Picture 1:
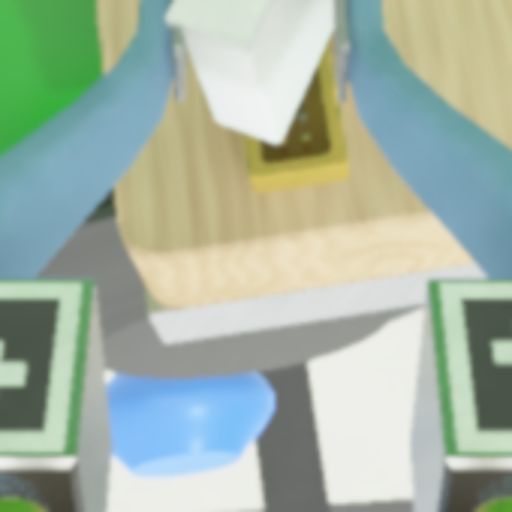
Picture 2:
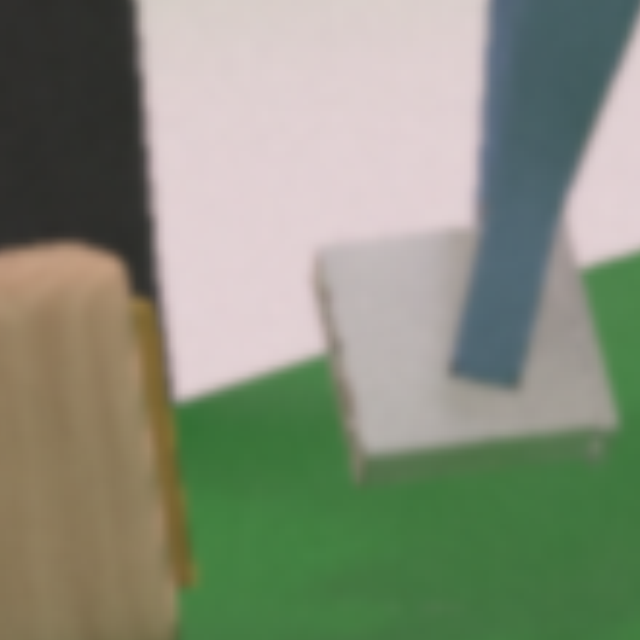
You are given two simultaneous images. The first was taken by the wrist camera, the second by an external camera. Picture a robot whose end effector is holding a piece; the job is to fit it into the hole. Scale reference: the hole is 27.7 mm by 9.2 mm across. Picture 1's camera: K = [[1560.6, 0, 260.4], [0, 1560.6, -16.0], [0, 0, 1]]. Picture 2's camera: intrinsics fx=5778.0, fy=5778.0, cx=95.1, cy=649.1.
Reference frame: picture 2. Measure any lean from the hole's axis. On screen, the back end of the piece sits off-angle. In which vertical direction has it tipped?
Down
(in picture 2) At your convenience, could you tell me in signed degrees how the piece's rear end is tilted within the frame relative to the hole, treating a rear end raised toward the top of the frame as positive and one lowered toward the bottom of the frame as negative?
-2°
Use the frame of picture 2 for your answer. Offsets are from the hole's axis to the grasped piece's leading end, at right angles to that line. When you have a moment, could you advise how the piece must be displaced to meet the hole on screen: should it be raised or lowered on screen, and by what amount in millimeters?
Lowered, 5.3 mm
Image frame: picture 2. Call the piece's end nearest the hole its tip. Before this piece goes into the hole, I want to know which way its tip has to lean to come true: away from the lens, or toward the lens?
Away from the lens
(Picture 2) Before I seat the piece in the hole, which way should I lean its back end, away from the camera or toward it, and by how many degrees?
Toward the camera, by 3 degrees.
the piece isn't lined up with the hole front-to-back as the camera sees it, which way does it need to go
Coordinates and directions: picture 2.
back, away from the camera
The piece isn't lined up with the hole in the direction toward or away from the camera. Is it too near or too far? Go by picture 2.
Too near
